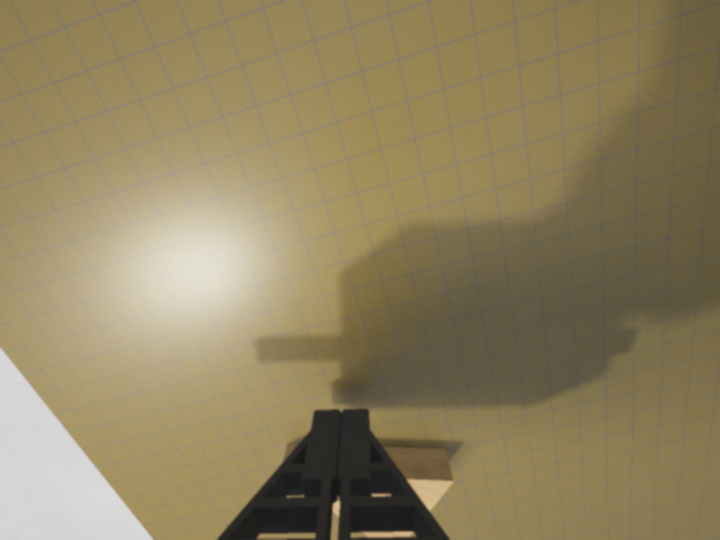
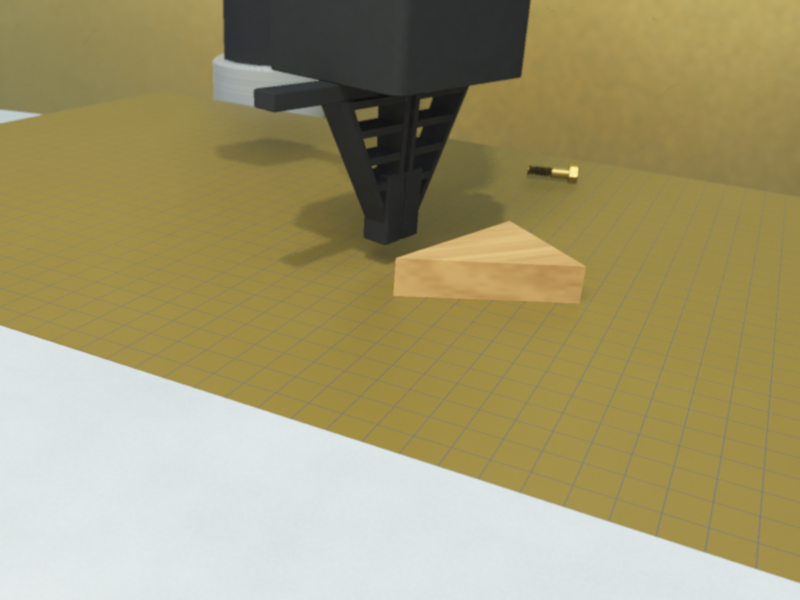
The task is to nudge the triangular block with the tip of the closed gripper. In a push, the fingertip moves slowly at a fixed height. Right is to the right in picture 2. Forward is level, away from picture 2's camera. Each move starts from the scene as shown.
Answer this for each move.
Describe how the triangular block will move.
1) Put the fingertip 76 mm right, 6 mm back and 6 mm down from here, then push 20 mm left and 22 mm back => It slides, and turns clockwise by about 40° (seen from above).
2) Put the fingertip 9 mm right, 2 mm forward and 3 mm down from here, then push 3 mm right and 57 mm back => It slides, and turns counterclockwise by about 35° (seen from above).
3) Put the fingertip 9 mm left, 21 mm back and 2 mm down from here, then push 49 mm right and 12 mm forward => It slides along with almost no turn.
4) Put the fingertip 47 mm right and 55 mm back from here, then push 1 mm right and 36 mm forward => It slides, and turns counterclockwise by about 40° (seen from above).
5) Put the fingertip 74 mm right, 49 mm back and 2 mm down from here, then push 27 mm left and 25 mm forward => It slides, and turns counterclockwise by about 20° (seen from above).
